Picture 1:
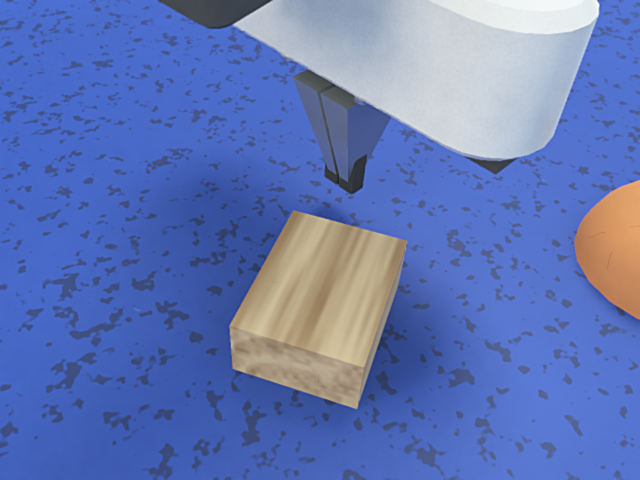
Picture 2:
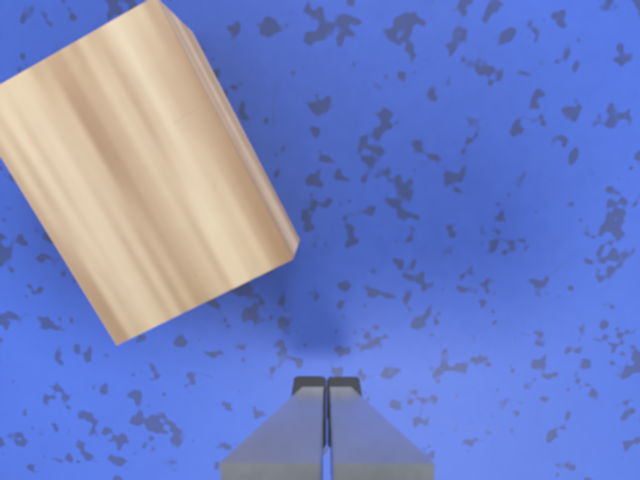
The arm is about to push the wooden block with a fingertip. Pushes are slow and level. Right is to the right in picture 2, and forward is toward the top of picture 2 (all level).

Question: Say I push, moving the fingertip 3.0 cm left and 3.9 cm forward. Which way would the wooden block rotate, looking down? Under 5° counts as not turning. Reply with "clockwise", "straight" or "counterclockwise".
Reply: straight
